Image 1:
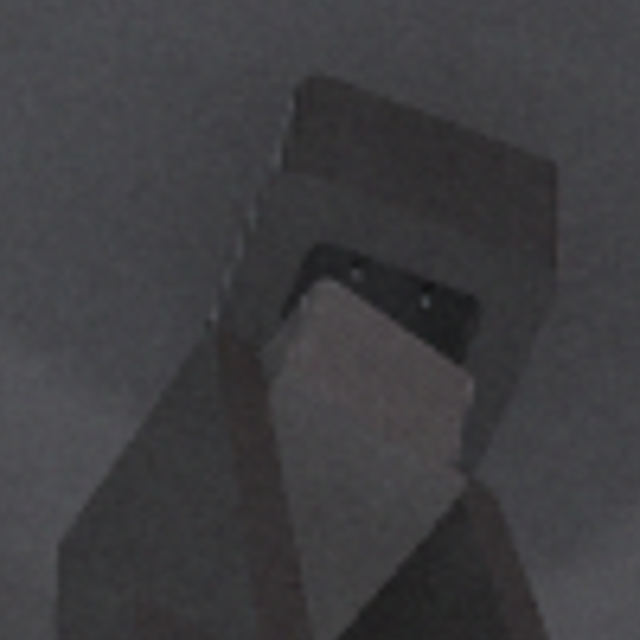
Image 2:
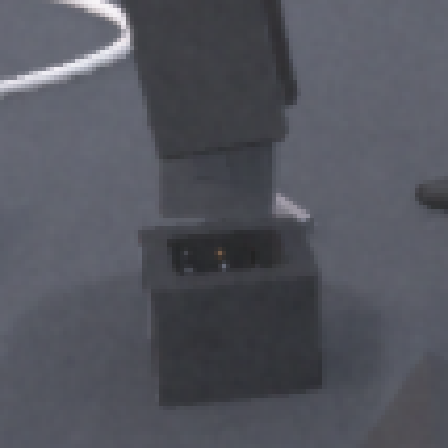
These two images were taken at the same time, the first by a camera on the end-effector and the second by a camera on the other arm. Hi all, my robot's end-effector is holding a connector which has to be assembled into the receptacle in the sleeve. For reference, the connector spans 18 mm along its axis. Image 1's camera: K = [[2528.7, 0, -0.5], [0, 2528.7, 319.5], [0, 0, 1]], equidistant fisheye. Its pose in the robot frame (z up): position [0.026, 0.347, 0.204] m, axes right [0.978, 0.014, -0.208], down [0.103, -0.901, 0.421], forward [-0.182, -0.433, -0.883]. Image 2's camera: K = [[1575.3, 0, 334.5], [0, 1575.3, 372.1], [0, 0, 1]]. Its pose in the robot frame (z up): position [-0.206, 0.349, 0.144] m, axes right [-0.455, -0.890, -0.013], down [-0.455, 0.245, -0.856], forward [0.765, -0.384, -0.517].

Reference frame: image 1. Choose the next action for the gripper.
Tilt the connector's rear end 3.5° right, pivoting on its leading end. Twist it 14.1° counterclockwise, as seen from its rear end. Shift the connector 1.4 mm right and 1.2 mm to the far side. Then slide it straight in.
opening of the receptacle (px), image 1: (358, 370)
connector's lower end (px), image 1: (332, 414)
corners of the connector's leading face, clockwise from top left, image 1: (323, 270), (481, 380), (340, 550), (188, 446)
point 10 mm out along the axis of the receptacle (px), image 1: (347, 428)
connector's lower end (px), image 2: (219, 199)
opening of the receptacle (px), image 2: (226, 251)
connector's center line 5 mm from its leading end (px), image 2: (218, 172)
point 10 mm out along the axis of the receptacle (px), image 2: (224, 197)
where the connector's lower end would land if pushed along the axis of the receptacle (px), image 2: (222, 255)
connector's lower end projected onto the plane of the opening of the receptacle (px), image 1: (344, 354)
